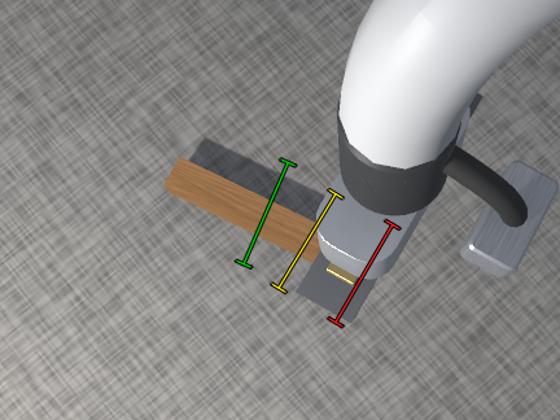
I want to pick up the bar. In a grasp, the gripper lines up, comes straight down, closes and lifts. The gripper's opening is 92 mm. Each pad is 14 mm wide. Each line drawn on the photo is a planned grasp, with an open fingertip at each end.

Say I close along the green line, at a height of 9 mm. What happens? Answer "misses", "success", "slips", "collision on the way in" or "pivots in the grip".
success
